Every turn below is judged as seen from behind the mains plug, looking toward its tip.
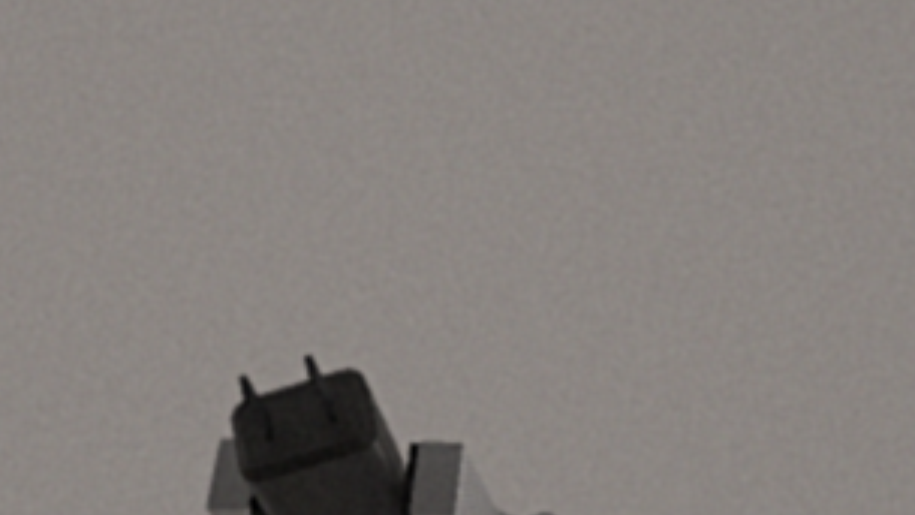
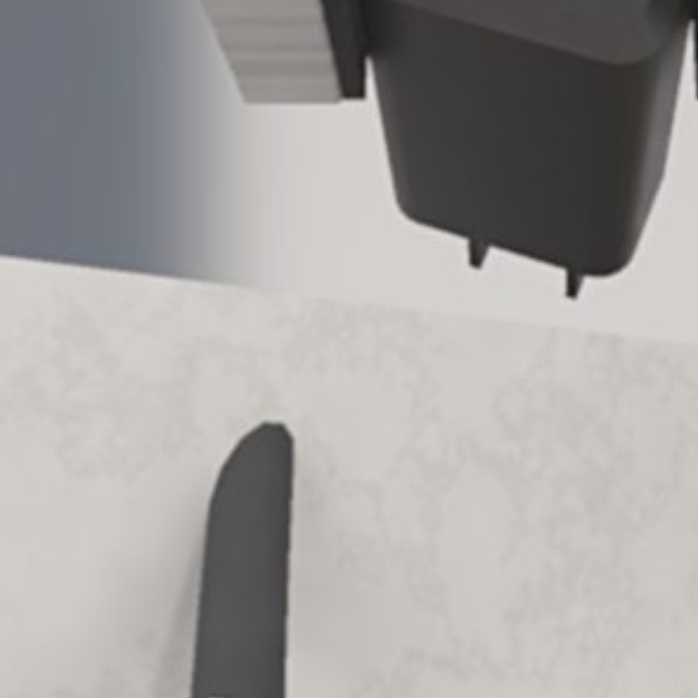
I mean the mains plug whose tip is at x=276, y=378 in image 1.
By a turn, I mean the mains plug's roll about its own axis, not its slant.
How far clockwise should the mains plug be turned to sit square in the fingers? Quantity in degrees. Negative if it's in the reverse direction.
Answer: -19.8
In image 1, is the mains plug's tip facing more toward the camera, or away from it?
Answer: Toward
